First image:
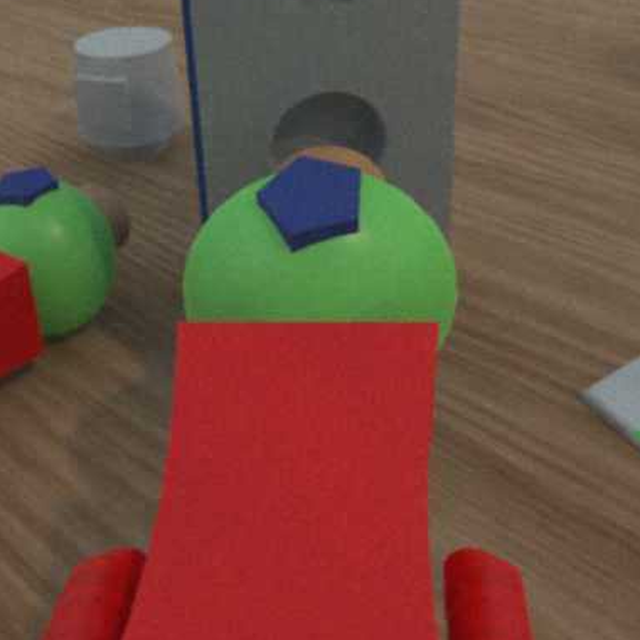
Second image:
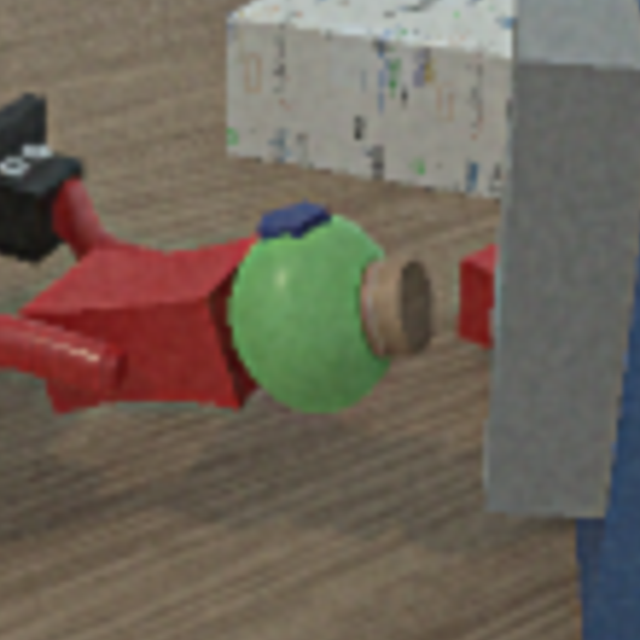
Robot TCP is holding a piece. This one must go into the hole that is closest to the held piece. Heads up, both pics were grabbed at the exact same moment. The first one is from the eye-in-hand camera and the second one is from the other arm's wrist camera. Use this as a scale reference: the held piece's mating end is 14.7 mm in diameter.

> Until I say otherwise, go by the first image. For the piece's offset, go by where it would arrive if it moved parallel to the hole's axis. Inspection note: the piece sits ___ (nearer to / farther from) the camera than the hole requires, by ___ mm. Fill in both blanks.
Nearer to, 1.2 mm
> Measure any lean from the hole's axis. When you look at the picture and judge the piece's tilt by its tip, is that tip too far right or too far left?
The tip is too far right.
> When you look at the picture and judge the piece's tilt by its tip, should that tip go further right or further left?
The tip should go further left.
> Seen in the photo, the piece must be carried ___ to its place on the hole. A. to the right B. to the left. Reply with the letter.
A
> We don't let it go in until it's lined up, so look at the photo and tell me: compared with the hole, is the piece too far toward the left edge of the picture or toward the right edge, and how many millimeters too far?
Toward the left edge, 1.9 mm
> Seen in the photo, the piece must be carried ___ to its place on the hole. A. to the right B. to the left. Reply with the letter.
A
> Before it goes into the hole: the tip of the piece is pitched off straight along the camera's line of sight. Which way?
Toward the lens
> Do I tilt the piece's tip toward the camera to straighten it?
No.
